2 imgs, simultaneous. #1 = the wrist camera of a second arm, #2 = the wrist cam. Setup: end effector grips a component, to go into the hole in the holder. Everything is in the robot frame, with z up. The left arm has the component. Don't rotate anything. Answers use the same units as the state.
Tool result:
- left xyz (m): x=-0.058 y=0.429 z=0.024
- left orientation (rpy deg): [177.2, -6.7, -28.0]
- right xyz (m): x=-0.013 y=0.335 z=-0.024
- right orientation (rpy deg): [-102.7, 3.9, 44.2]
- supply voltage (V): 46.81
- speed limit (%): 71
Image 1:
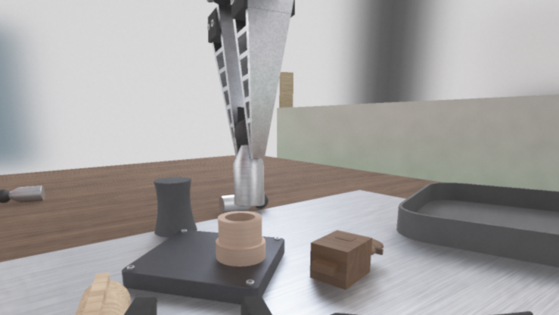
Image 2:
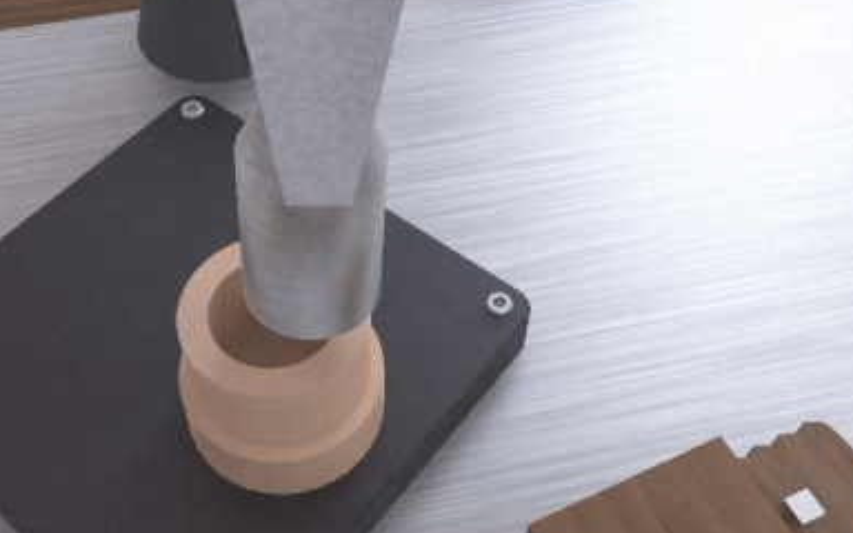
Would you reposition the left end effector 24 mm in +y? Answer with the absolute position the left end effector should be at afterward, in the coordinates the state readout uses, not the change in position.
x=-0.058 y=0.453 z=0.024
